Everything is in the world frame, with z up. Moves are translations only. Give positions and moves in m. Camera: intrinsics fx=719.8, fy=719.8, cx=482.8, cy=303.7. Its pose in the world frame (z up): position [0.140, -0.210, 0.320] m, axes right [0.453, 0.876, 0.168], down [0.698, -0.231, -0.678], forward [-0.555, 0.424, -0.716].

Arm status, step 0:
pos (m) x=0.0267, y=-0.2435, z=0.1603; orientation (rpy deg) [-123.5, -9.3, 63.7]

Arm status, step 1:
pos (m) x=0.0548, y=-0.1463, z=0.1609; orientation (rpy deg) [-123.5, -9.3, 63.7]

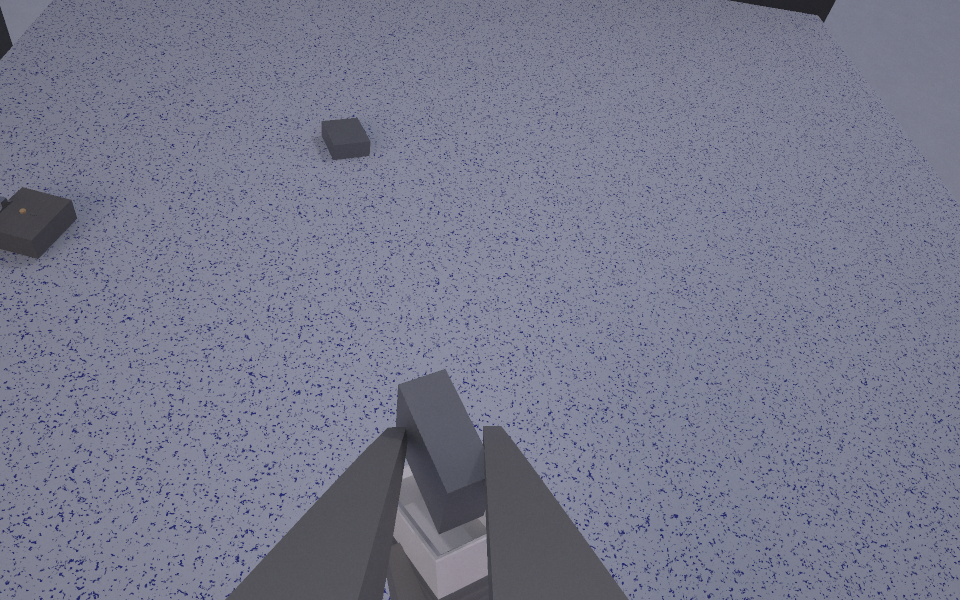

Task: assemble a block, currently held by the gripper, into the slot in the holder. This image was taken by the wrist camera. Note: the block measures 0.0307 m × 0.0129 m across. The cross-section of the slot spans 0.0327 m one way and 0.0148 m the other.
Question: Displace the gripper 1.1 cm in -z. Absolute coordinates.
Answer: x=0.0548, y=-0.1463, z=0.1499
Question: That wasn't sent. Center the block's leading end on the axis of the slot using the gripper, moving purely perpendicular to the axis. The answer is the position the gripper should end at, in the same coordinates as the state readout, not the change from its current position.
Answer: x=0.0537, y=-0.1471, z=0.1604
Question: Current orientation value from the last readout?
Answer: [-123.5, -9.3, 63.7]
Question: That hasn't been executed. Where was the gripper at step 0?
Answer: x=0.0267, y=-0.2435, z=0.1603
